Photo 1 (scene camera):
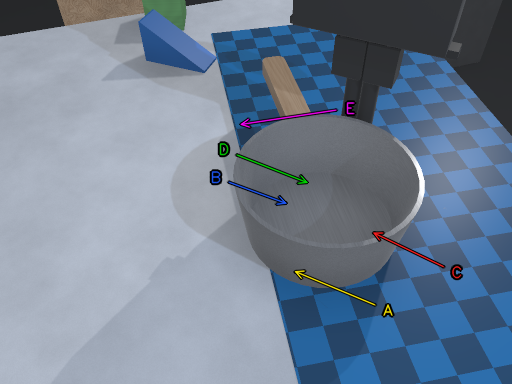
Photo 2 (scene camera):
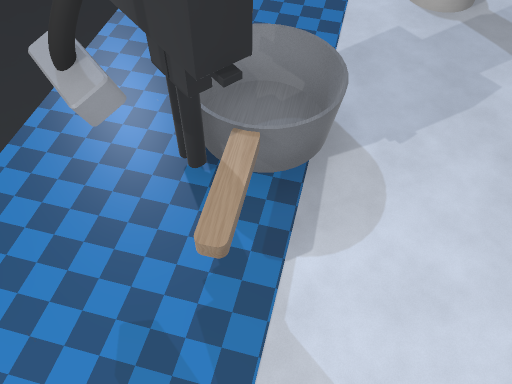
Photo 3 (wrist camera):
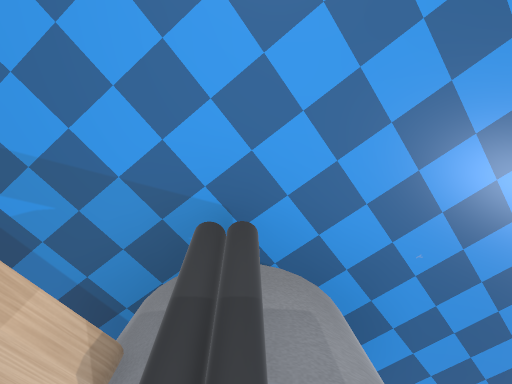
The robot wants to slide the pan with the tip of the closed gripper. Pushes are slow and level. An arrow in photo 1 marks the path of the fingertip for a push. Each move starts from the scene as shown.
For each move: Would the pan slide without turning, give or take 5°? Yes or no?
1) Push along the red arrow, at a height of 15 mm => Yes
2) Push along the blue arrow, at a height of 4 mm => Yes
